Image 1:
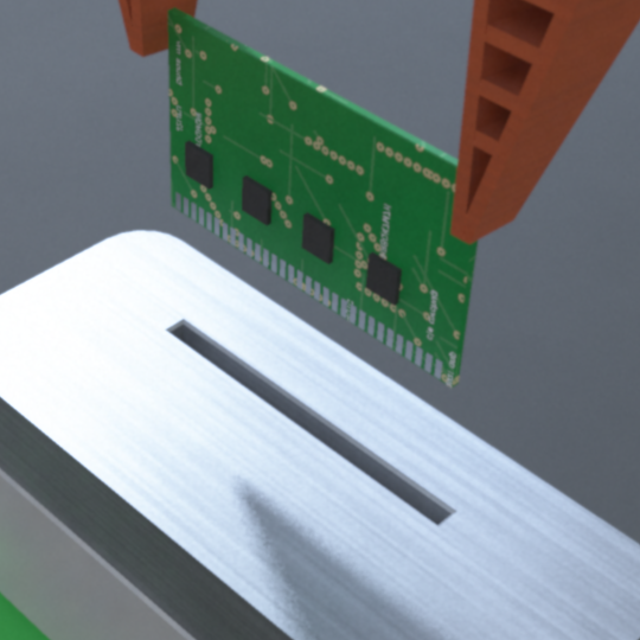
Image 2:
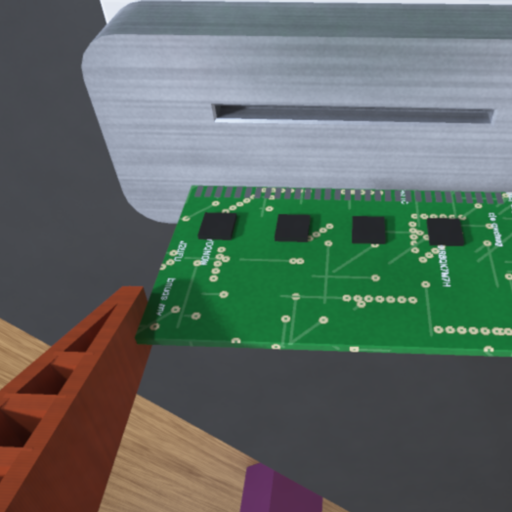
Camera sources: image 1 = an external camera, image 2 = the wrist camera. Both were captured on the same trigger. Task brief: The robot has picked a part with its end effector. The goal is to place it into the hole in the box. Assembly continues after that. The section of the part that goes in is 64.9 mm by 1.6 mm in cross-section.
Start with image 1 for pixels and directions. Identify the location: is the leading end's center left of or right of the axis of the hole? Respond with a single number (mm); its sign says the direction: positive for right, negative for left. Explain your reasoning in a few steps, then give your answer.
Leading end at x=304, y=289, hole at x=301, y=414
Gap along the axis ≈ 29.2 mm
Pushed straight in, it lands at x=298, y=416
Its miss has a component of 2.9 px left
Scale that way ≈ 5.6 px/mm
Offset = 2.9 / 5.6 = 0.5 mm
=> -0.5
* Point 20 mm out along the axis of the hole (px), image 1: x=305, y=329
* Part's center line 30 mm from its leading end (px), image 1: x=312, y=138
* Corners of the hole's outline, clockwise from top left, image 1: x=168, y=329, x=183, y=321, x=452, y=511, x=438, y=522
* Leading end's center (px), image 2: x=350, y=191
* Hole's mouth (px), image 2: x=352, y=115
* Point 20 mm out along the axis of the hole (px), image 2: x=351, y=162
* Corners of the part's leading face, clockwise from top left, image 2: x=197, y=184, x=506, y=191, x=504, y=198, x=198, y=191
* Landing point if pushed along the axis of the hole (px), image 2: x=352, y=118
